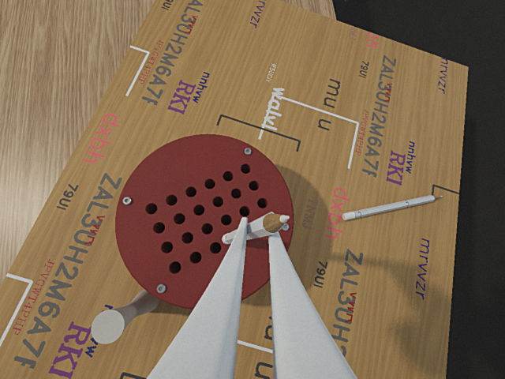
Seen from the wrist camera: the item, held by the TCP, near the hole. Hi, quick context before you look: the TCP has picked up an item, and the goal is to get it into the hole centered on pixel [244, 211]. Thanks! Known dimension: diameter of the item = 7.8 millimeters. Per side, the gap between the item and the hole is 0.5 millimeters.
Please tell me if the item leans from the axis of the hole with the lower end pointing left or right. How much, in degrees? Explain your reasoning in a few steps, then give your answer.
Lower end at [226, 239]
50 mm back along its center line: [238, 235]
If it were straight, that would be at [226, 236]
The difference has a component of 11.9 px right
At about 1.71 px/mm, that's 11.9 / 1.71 = 7.0 mm
Its back end leans asin(7.0 / 50) = 8° that way, so its lower end points left
Answer: left, 8°
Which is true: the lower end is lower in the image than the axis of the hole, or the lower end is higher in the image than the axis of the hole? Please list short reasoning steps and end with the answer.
Lower end at [226, 239], hole at [244, 211]
Gap along the axis ≈ 2.3 mm
Pushed straight in, it lands at [227, 239]
Its miss has a component of 28.1 px down in the image
Scale that way ≈ 1.24 px/mm
Offset = 28.1 / 1.24 = 22.7 mm
Answer: lower
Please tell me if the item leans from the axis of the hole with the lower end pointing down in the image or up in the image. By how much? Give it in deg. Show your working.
Lower end at [226, 239]
50 mm back along its center line: [238, 235]
If it were straight, that would be at [226, 236]
The difference has a component of 1.7 px up in the image
At about 1.73 px/mm, that's 1.7 / 1.73 = 1.0 mm
Its back end leans asin(1.0 / 50) = 1° that way, so its lower end points down in the image
Answer: down, 1°
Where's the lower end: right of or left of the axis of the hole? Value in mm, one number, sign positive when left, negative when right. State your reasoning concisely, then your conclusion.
Lower end at [226, 239], hole at [244, 211]
Gap along the axis ≈ 2.3 mm
Pushed straight in, it lands at [227, 239]
Its miss has a component of 17.3 px left
Scale that way ≈ 1.24 px/mm
Offset = 17.3 / 1.24 = 14.0 mm
Answer: 14.0
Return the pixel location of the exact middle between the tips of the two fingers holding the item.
[257, 224]
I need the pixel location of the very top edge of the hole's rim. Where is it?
[244, 206]
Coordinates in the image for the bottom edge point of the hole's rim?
[244, 216]
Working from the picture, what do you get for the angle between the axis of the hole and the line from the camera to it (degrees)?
9°
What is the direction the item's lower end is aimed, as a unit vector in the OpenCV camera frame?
[-0.25, 0.24, 0.94]
